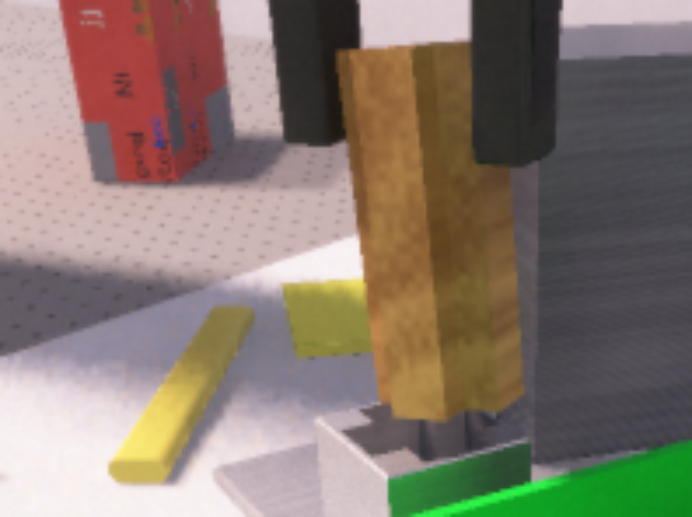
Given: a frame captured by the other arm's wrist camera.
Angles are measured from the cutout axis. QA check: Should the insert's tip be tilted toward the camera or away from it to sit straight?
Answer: The tip should be tilted 6.5° away from the camera.
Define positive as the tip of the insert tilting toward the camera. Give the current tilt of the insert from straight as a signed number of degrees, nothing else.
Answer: 6.5
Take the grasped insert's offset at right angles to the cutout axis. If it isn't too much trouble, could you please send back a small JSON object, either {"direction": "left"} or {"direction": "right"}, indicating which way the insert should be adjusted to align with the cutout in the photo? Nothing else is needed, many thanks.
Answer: {"direction": "left"}
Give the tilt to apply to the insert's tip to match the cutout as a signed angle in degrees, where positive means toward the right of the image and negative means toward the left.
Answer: -3.6°
